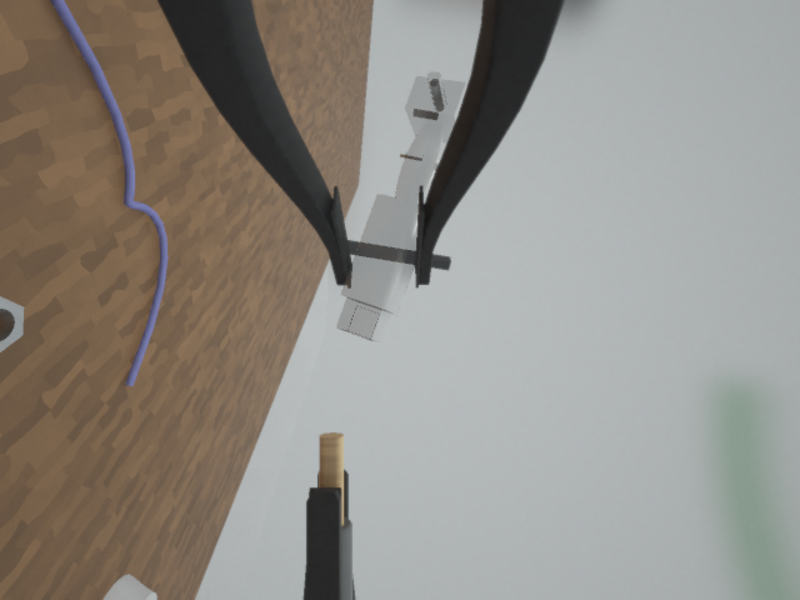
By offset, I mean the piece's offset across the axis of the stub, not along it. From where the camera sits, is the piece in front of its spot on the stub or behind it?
behind
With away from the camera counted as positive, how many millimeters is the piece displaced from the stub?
1.9 mm
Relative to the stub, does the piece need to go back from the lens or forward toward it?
Forward toward the lens, 1.9 mm.
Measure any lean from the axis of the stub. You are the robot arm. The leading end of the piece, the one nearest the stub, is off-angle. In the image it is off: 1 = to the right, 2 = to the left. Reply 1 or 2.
2
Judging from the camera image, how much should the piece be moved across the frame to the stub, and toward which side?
8.0 mm toward the left
